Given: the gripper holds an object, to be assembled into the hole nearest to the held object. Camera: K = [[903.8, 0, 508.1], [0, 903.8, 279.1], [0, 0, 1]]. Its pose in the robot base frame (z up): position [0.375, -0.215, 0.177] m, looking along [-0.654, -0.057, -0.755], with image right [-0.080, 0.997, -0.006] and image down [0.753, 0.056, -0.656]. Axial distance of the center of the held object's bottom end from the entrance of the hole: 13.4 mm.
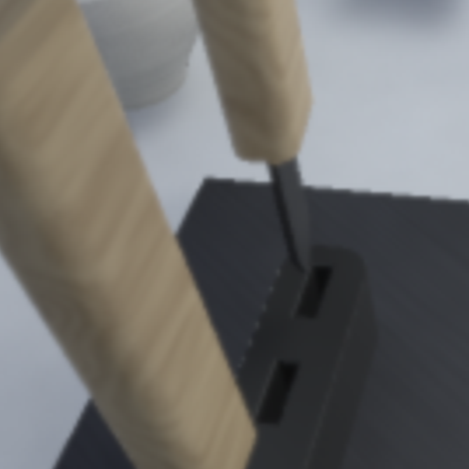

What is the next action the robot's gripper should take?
Roll the object 6 deg clockwise, as seen from its tail end. Move the object 5 mm farther from the camera. Then guide it straight in.
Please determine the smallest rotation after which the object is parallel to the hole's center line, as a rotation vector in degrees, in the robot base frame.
[2, -1, 0]
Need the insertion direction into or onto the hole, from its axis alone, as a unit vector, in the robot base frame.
[0.00, 0.00, -1.00]
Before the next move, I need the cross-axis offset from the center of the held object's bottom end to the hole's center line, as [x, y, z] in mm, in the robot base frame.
[-4.8, -1.9, 0.0]
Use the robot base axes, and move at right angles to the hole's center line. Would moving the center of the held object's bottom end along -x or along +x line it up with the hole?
-x
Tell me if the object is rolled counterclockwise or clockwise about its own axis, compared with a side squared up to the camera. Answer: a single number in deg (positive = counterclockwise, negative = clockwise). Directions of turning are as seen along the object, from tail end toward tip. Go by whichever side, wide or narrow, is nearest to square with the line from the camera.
-19
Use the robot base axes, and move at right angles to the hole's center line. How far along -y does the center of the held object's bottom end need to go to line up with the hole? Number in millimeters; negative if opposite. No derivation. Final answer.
+2
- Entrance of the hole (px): [313, 289]
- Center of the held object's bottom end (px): [306, 264]
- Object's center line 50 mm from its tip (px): [259, 58]
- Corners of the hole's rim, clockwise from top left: [312, 263], [332, 265], [314, 316], [293, 314]
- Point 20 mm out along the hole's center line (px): [296, 224]
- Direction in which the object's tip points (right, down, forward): [-0.03, 0.64, 0.77]
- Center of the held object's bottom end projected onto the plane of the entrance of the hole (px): [317, 307]
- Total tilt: 2 deg
